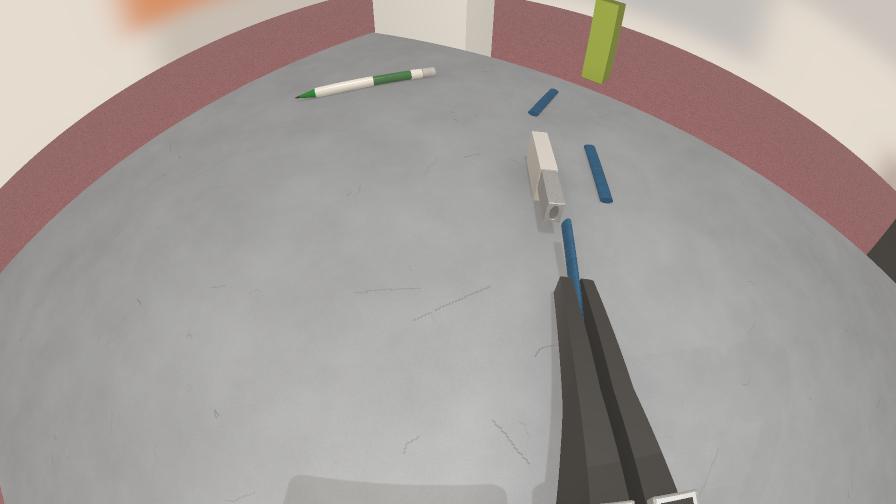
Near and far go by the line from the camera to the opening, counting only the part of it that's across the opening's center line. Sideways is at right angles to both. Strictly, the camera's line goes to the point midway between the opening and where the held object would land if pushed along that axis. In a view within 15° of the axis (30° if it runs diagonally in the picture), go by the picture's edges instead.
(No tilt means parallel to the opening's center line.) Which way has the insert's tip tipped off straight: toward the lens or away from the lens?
Toward the lens, by 9°.
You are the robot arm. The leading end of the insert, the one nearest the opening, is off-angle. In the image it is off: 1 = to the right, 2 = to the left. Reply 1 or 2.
1
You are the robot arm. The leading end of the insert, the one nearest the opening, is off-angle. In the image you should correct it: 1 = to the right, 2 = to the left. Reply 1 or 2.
2
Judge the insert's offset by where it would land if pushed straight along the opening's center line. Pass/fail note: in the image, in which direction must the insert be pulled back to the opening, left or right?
Left
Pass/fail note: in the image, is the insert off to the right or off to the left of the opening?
Off to the right
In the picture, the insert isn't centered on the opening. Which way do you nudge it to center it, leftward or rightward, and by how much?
Leftward, 5.1 mm
